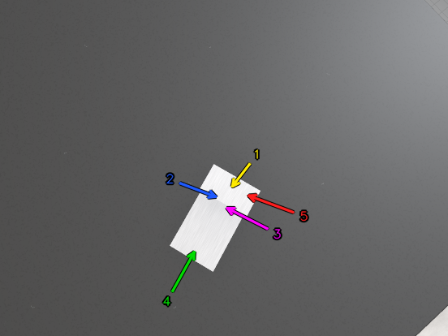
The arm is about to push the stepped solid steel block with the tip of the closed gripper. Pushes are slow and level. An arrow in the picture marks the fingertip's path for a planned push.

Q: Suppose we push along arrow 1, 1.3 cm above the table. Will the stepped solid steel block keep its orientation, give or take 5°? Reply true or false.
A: true
